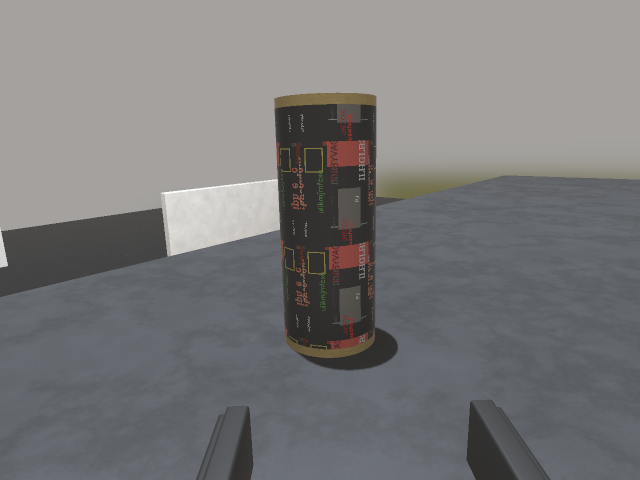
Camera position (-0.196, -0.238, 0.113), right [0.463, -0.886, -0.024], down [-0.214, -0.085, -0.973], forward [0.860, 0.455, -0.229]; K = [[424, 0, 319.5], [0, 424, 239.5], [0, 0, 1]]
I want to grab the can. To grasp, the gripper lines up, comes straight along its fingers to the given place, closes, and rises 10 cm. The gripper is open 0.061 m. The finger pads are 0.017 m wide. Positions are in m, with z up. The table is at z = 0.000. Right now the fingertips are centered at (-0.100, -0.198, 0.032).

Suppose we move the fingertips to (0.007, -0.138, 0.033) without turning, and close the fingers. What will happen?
It's held firmly, and lifts cleanly.
